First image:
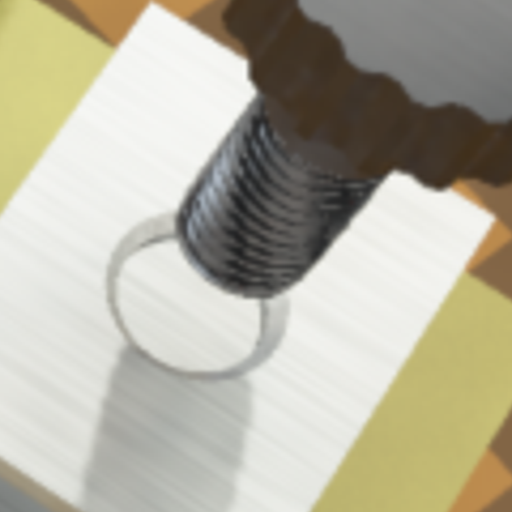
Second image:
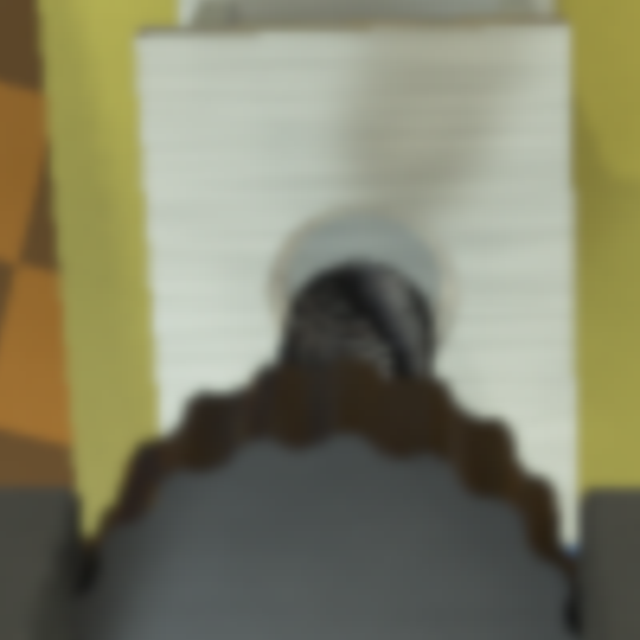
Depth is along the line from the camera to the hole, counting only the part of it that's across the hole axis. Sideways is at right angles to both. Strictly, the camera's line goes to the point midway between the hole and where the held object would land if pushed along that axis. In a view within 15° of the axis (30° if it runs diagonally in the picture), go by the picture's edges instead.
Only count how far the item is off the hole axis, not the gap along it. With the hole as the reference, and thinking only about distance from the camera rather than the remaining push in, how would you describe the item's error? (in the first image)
Further from the camera than the target
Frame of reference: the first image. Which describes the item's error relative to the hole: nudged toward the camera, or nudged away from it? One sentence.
It's nudged away from the camera.
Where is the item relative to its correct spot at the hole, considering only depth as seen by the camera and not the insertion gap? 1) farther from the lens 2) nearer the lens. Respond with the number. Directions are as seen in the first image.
1
